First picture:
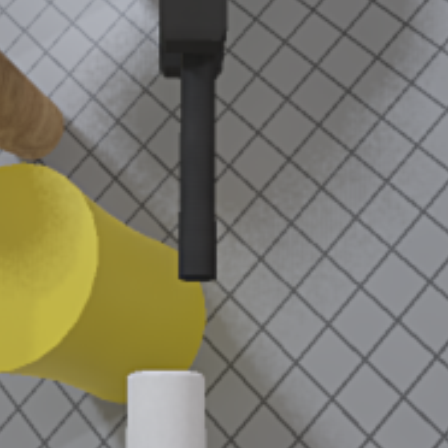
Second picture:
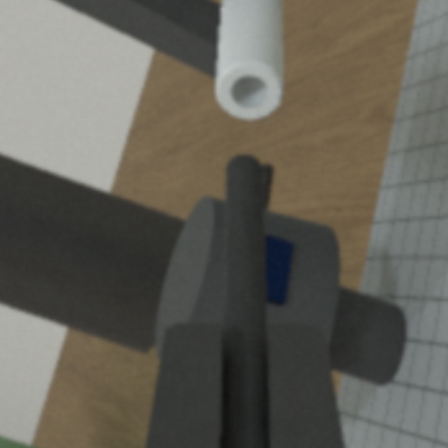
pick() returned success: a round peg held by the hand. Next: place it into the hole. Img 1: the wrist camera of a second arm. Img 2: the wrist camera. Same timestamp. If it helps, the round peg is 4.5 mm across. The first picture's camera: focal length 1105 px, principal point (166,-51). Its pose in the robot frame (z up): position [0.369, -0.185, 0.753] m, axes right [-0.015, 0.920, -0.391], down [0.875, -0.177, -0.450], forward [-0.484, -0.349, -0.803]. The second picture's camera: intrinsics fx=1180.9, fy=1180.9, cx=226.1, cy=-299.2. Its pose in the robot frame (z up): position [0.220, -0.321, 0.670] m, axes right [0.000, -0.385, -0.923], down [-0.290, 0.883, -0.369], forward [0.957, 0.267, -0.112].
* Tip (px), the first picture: (197,278)
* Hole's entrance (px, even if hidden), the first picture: (166,374)
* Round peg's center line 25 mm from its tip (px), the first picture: (198,78)
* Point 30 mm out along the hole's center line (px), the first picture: (166,119)
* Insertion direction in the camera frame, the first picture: [0.00, 0.89, -0.45]
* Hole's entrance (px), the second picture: (249,92)
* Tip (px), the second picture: (244,169)
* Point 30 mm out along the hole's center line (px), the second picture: (244,263)
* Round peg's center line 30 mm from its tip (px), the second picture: (245,379)
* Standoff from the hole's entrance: 10.5 mm
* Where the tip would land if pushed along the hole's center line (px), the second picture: (246,116)
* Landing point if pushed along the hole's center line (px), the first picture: (198,373)

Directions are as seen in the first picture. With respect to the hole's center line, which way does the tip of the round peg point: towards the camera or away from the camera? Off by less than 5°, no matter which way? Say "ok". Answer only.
ok

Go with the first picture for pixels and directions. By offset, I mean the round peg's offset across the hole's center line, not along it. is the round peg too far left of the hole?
no

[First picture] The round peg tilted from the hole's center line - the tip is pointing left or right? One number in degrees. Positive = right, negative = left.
-1

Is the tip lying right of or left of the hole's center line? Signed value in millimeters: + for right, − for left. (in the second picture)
-0.4
